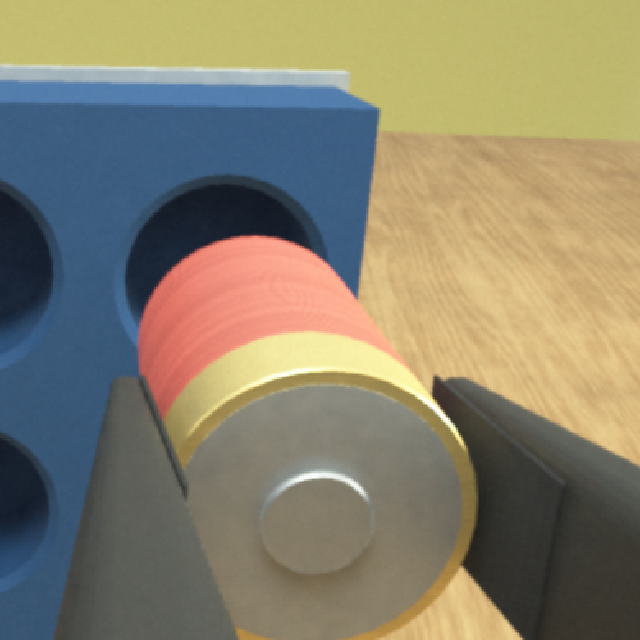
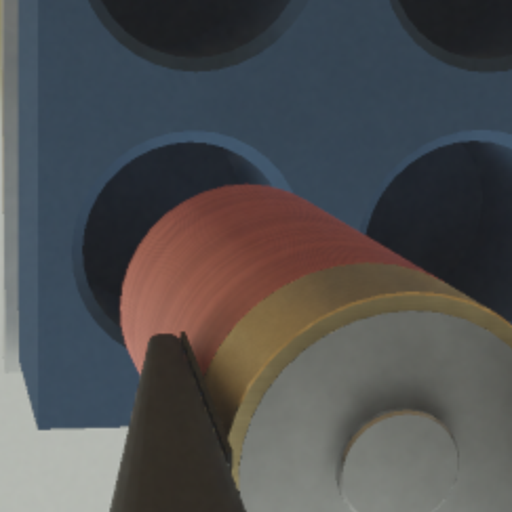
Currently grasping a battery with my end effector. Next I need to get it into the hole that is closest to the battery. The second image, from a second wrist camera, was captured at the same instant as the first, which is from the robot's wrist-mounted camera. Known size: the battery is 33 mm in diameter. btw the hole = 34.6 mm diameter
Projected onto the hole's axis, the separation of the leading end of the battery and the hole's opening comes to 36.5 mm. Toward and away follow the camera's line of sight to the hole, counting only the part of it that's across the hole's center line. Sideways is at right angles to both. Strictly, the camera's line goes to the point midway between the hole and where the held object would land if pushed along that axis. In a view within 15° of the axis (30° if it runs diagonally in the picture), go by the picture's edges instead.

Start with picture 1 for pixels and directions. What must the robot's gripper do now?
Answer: It's lined up and straight, so guide it straight in.

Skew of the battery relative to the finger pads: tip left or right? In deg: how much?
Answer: Right, 5°

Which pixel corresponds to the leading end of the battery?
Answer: [247, 344]

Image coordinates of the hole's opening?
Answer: [220, 282]

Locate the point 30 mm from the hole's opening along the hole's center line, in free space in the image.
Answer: [239, 330]

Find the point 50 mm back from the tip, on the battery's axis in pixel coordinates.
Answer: [298, 477]

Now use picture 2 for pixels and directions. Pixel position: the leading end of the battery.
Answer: [239, 303]

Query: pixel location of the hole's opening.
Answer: [188, 250]

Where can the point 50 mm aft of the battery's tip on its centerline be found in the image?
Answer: [357, 425]

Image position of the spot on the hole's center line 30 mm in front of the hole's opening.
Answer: [231, 294]

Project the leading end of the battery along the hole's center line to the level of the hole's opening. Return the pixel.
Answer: [185, 248]

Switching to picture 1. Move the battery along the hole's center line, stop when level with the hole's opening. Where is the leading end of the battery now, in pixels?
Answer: [223, 283]
